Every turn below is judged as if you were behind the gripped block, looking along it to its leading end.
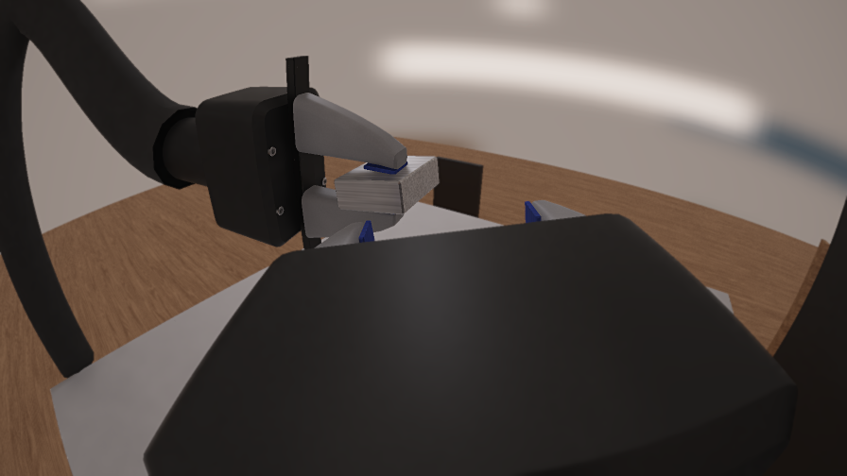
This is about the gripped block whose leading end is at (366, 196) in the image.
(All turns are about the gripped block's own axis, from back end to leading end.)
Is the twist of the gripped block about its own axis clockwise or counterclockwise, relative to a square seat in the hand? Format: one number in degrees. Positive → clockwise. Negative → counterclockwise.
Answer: 9.9
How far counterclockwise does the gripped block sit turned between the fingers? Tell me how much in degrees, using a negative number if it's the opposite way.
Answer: -9.9
